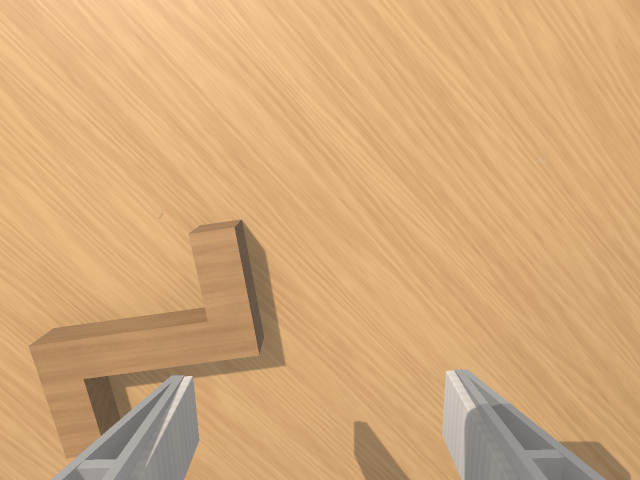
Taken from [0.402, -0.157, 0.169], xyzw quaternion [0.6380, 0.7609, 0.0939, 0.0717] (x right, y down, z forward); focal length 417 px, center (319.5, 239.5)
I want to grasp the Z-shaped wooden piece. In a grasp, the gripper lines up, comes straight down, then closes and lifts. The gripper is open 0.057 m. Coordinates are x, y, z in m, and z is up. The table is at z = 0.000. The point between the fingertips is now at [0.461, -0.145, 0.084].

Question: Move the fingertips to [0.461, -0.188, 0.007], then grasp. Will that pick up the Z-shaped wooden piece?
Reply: Yes.

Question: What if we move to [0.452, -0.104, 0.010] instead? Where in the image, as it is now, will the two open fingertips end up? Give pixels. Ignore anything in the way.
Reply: [352, 289] and [493, 286]

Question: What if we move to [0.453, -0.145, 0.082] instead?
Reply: [203, 372] and [448, 367]

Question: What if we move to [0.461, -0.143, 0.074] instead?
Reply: [215, 385] and [439, 380]
